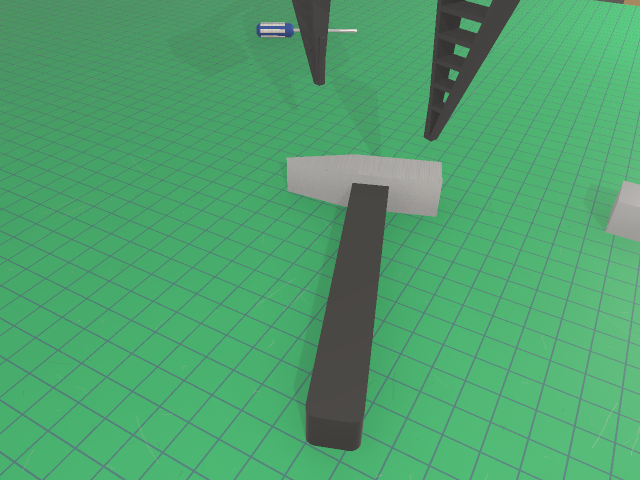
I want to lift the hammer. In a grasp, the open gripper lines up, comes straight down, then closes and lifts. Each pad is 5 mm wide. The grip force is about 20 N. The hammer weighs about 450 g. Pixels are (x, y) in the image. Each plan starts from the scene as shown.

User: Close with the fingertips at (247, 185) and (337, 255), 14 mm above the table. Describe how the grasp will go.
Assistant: A finger hits the hammer on the way in.

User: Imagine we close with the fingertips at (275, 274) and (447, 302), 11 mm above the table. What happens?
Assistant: It swings in the fingers, since they grip too far from its center of mass.
